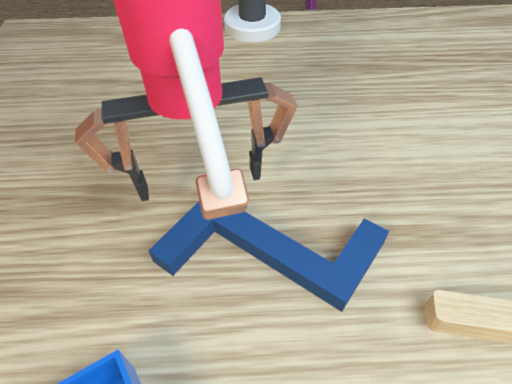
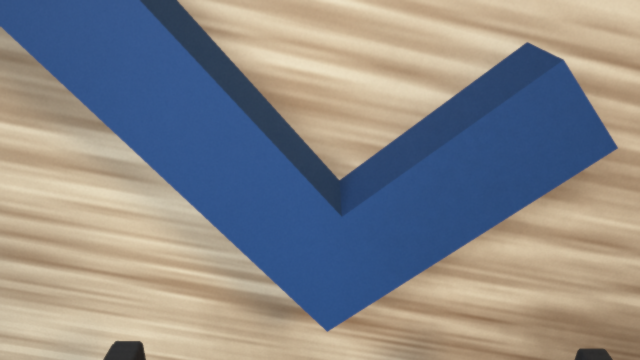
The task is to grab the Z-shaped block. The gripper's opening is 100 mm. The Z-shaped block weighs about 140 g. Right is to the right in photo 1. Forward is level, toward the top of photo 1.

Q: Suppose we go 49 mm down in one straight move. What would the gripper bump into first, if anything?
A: The table
